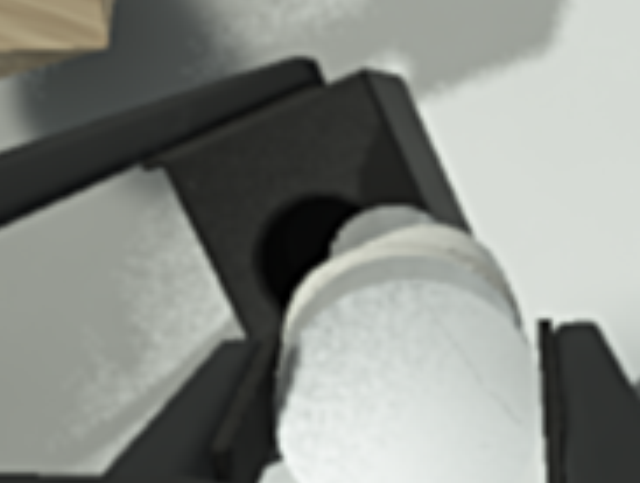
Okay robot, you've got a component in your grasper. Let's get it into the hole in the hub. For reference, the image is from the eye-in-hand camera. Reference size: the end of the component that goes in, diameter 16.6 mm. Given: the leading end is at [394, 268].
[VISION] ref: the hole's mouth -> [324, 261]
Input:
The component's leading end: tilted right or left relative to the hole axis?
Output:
Left
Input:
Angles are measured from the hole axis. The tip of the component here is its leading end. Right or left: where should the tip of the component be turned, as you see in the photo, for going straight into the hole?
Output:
right
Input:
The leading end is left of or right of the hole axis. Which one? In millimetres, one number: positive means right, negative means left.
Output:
10.3
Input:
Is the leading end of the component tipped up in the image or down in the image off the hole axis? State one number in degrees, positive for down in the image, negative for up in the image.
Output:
-7
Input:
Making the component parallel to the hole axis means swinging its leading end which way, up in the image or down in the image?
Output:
Down
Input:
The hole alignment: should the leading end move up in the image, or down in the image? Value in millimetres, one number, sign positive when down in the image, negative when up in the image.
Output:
0.3
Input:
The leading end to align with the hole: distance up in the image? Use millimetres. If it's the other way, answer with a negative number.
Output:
-0.3
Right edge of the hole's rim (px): [389, 260]
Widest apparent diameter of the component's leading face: 124 px
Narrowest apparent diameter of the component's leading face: 119 px
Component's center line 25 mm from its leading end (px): [400, 321]
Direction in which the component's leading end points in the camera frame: [-0.17, -0.29, 0.94]
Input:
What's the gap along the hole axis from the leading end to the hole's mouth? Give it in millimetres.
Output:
Can't tell exactly from nearly end-on: roughly 5 to 26 mm. A side view would settle it.
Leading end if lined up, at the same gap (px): [312, 271]
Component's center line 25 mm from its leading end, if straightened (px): [375, 294]
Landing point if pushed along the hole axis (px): [401, 258]
